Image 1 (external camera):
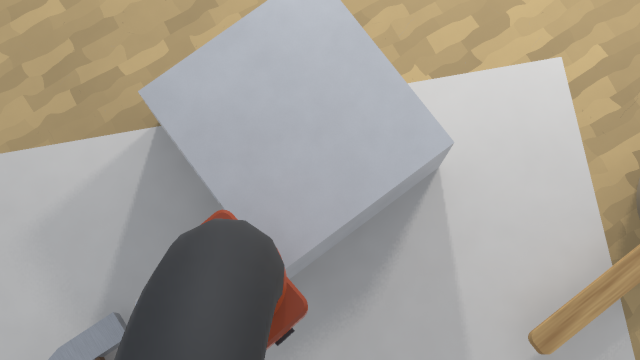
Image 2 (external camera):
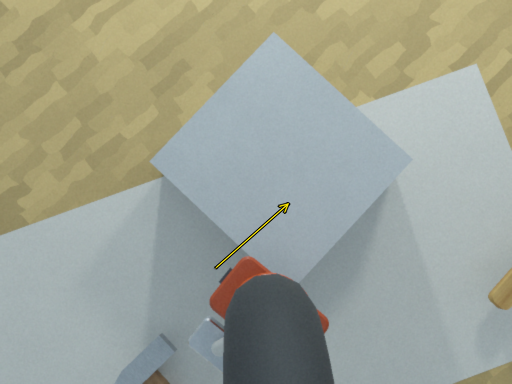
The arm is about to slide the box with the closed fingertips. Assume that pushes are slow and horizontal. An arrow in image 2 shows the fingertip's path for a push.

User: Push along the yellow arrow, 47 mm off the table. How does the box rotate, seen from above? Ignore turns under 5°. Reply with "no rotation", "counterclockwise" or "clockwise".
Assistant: counterclockwise
